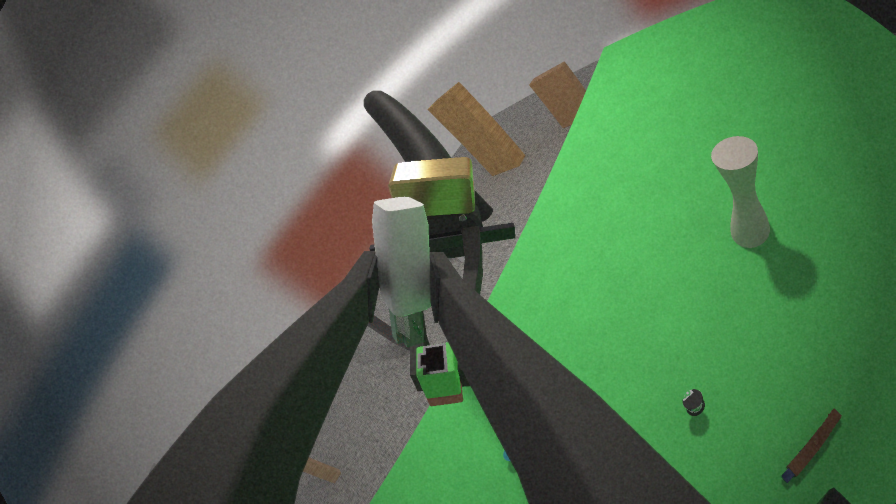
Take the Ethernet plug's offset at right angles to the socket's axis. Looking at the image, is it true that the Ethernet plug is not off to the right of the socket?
Yes
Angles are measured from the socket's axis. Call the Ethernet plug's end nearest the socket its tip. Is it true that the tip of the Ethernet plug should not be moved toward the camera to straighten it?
Yes
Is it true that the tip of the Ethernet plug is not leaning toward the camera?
No
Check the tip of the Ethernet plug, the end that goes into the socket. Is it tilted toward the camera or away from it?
Toward the camera
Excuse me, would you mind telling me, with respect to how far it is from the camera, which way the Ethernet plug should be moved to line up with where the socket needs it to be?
Nearer the camera
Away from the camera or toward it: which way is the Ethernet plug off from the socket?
away
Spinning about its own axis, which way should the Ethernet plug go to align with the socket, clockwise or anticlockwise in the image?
It should go clockwise.
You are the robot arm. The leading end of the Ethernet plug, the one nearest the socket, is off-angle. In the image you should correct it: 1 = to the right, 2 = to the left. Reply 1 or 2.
1
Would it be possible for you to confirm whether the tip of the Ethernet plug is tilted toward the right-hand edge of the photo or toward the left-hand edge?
It is tilted toward the left-hand edge.
